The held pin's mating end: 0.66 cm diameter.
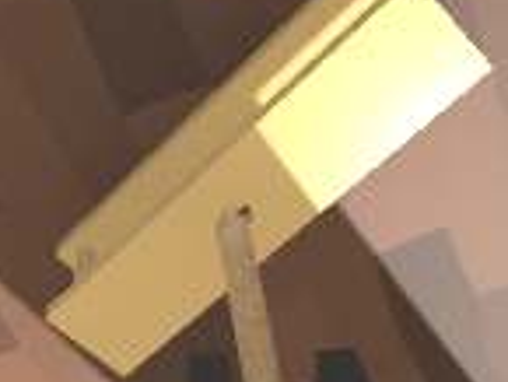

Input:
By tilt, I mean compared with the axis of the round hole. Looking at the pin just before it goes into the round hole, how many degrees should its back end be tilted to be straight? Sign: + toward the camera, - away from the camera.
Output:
+19°

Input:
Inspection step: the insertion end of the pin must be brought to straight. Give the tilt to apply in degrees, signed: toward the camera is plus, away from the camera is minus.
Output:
-19°

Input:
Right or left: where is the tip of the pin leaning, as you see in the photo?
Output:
left

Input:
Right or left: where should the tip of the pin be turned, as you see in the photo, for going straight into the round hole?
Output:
right

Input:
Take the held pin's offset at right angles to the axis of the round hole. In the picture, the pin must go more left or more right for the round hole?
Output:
More right

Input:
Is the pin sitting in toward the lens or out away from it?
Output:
in
